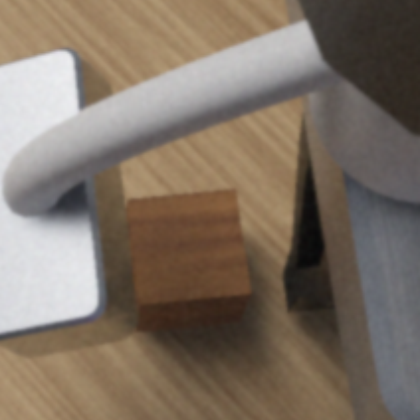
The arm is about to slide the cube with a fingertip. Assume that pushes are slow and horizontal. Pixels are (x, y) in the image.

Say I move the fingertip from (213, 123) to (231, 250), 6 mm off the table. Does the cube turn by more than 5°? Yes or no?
Yes
